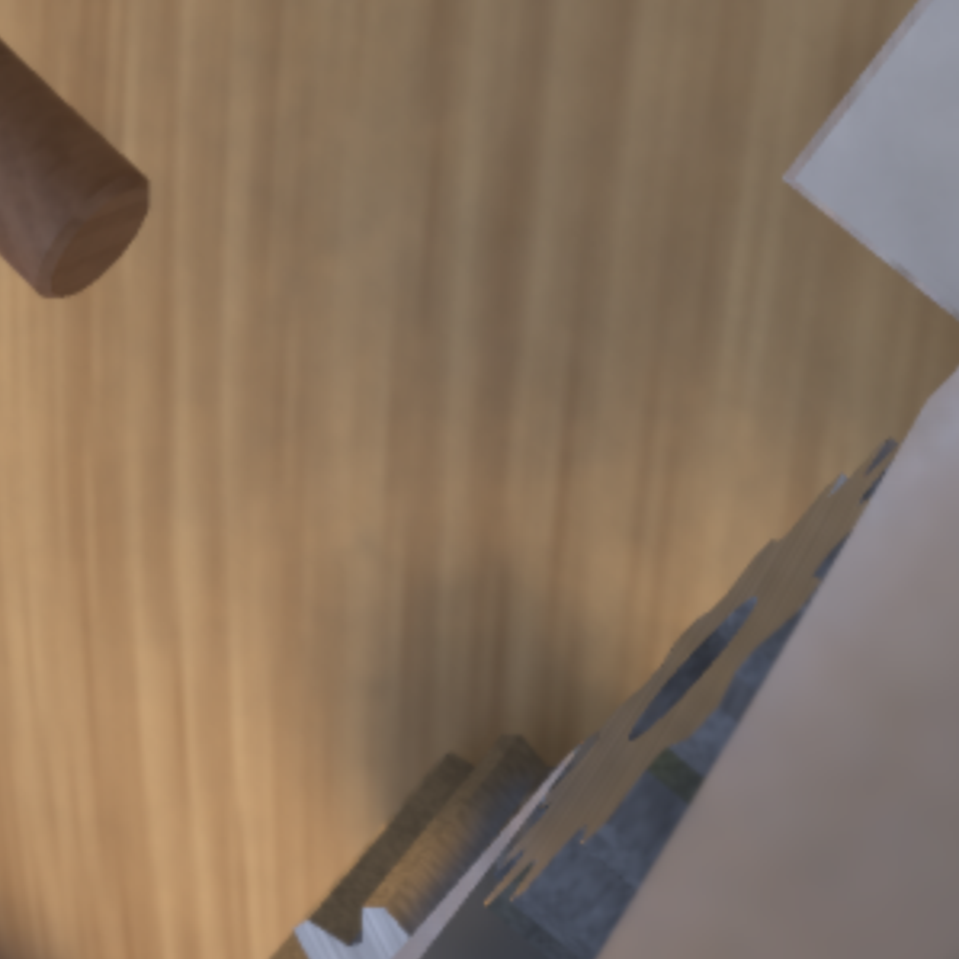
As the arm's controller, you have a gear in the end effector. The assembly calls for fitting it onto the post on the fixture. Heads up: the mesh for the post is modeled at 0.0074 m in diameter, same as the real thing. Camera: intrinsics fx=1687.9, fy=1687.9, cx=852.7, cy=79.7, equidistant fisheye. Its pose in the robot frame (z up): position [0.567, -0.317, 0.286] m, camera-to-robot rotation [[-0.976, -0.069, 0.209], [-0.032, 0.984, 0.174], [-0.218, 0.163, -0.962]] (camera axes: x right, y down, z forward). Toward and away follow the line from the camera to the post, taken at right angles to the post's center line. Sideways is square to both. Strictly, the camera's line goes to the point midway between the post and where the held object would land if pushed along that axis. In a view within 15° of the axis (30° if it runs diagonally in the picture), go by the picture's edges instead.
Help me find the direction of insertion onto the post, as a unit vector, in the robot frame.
[0.83, -0.56, 0.00]
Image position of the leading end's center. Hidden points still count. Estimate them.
(692, 668)
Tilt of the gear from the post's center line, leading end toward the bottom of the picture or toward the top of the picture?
Up
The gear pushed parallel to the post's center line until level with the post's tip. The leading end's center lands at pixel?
(117, 182)
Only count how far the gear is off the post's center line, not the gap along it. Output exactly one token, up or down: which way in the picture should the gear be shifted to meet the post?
down
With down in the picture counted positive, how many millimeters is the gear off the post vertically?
-3 mm
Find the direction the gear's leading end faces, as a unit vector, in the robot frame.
[0.78, -0.62, 0.01]
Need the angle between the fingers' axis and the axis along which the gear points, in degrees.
74 deg
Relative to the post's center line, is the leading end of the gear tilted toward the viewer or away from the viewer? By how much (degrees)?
Toward, 3 deg
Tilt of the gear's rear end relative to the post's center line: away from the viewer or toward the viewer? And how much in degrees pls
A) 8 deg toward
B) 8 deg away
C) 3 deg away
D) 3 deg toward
C
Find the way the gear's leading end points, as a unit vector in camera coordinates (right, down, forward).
[-0.75, -0.67, 0.05]
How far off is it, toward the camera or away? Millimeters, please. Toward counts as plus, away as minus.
+3 mm
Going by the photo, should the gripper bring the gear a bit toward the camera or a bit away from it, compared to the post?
A bit away from the camera, 3 mm.
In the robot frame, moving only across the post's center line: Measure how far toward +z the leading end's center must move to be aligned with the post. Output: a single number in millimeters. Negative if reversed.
-1
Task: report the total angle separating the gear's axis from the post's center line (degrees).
4 deg
